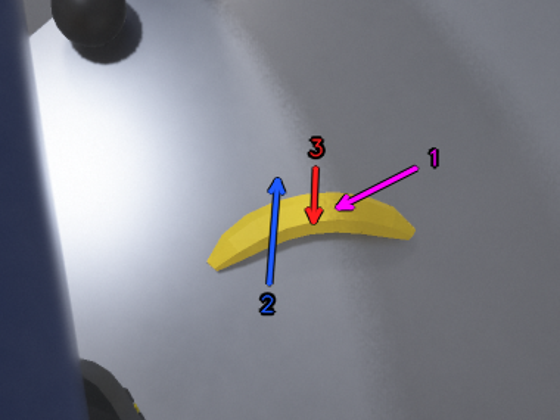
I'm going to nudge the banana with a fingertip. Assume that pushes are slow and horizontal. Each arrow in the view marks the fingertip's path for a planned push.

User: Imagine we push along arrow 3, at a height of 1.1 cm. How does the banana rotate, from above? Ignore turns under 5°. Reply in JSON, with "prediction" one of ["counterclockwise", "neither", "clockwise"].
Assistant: {"prediction": "clockwise"}
